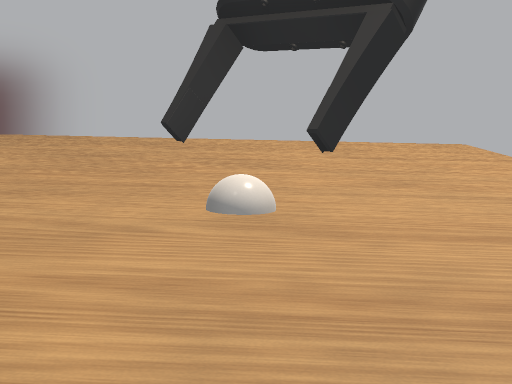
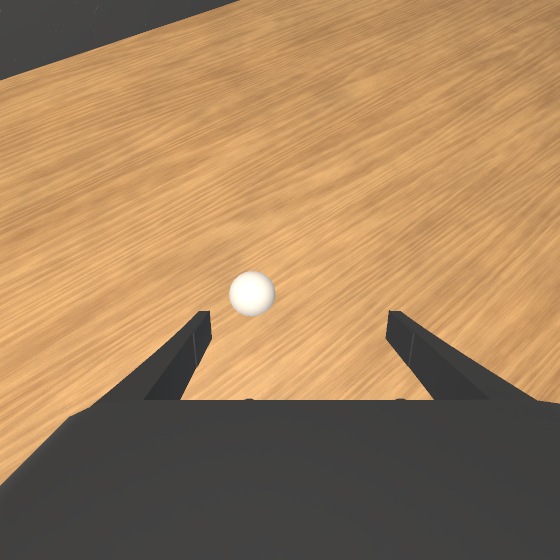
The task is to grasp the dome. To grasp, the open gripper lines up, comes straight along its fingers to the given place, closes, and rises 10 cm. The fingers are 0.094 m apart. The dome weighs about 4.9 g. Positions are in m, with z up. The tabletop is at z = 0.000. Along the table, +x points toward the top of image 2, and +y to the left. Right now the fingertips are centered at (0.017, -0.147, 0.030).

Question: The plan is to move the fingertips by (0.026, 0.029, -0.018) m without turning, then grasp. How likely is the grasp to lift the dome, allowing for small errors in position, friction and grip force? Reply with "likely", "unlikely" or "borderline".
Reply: unlikely
